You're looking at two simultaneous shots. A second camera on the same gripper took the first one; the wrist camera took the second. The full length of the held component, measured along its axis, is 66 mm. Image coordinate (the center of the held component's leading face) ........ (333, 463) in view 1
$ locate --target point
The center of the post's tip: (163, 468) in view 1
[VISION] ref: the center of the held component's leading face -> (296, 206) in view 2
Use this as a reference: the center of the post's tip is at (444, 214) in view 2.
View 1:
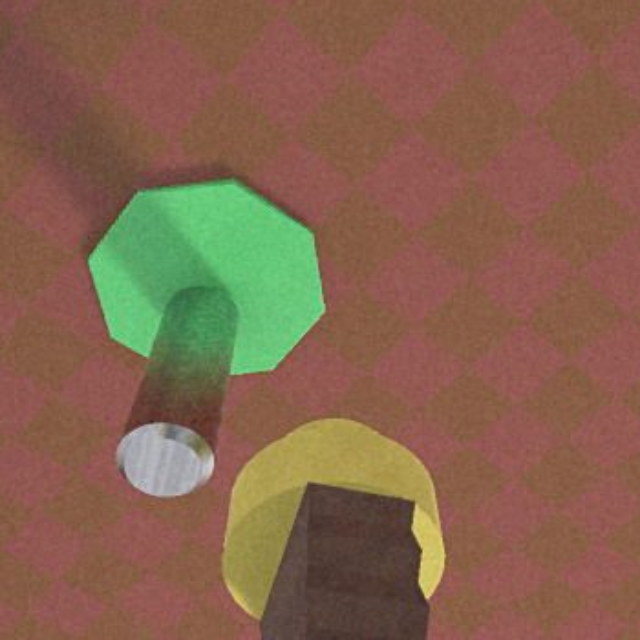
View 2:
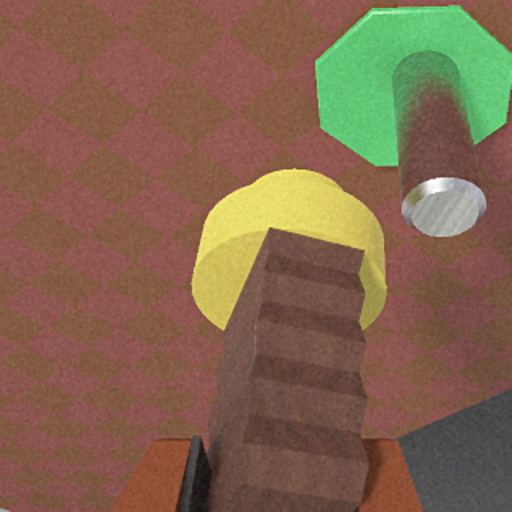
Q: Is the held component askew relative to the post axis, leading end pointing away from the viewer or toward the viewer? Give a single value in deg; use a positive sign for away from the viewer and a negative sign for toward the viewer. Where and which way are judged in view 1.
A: 0
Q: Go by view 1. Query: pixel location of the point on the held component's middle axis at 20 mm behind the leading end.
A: (334, 549)
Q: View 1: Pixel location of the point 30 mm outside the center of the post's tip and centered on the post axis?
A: (127, 607)
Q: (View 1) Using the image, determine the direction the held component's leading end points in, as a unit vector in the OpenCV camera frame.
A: [-0.05, -0.43, 0.90]
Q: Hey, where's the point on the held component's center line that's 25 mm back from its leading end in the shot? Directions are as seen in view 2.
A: (288, 301)
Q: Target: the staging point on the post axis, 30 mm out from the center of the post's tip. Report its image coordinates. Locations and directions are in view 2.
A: (461, 331)
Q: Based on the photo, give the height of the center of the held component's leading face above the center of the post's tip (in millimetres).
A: 0 mm
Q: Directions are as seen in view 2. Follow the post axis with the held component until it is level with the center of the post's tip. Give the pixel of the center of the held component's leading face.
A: (296, 206)
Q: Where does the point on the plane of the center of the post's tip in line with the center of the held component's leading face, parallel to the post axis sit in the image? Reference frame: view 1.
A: (333, 463)
